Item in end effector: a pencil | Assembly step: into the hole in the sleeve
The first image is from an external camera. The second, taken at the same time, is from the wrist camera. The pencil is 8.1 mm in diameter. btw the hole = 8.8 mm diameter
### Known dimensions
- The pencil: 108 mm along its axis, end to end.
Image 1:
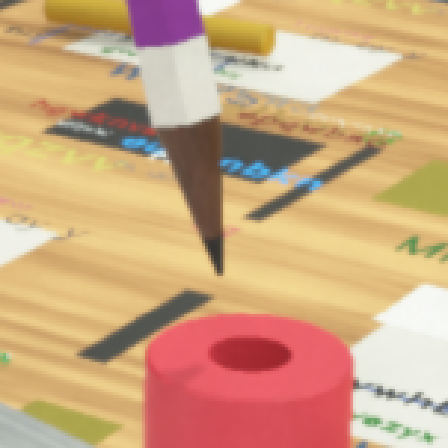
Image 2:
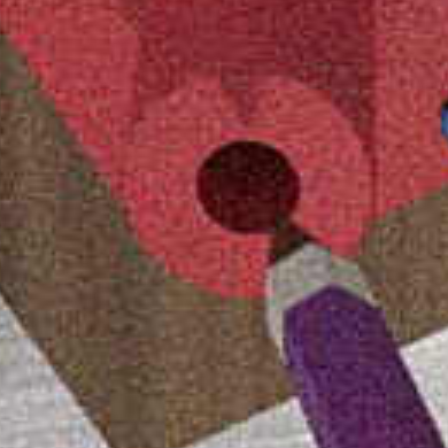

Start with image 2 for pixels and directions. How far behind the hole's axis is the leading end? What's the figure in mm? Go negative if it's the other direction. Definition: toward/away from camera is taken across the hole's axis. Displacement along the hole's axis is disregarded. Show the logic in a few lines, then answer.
Image 2: leading end at (277, 214), hole at (248, 188)
Image 1: leading end at (220, 274), hole at (249, 353)
Let g be the gap along the axis, d the offset away from image 2's camera, and s the offset to the right in image 2
s ≈ 2.5 mm
In image 2 it looks 1.9 mm out along the axis: 0.47 g + 0.88 d - 0.01 s = 1.9
In image 1 it looks 7.9 mm out along the axis: 0.91 g + 0.22 d + 0.34 s = 7.9
Solving: g = 8.3 mm, d = -2.2 mm
So: -2.2
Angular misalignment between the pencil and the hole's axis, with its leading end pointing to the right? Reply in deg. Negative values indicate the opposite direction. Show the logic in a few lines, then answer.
Leading end at (277, 214)
30 mm back along its center line: (341, 359)
If it were straight, that would be at (266, 414)
The difference has a component of 70.6 px to the right
At about 13.85 px/mm, that's 70.6 / 13.85 = 5.1 mm
Its tail end leans asin(5.1 / 30) = 10° that way, so its leading end points to the left
So: -10
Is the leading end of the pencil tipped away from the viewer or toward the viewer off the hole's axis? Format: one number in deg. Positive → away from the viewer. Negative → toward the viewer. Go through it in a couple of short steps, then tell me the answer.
Leading end at (277, 214)
30 mm back along its center line: (341, 359)
If it were straight, that would be at (266, 414)
The difference has a component of 55.2 px toward the viewer
At about 11.86 px/mm, that's 55.2 / 11.86 = 4.7 mm
Its tail end leans asin(4.7 / 30) = 9° that way, so its leading end points away from the viewer
So: +9
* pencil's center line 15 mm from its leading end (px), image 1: (190, 135)
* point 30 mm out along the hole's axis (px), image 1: (257, 75)
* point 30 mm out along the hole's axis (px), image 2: (235, 378)
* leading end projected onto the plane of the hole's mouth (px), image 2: (280, 166)
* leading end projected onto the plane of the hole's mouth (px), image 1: (218, 349)
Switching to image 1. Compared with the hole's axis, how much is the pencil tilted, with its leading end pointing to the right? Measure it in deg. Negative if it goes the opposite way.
+13
